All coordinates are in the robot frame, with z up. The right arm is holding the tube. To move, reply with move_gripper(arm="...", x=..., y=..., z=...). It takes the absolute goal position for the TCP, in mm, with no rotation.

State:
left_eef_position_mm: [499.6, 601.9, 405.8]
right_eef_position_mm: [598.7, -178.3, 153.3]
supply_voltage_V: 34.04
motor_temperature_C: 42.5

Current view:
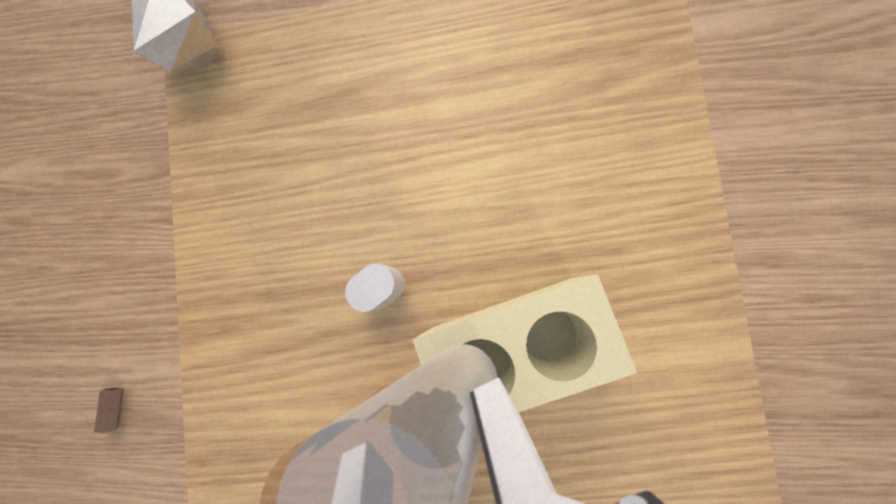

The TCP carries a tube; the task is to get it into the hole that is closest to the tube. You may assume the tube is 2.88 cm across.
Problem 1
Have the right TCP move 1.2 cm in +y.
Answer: move_gripper(arm="right", x=598.7, y=-166.3, z=153.3)

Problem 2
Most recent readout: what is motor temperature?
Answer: 42.5 C
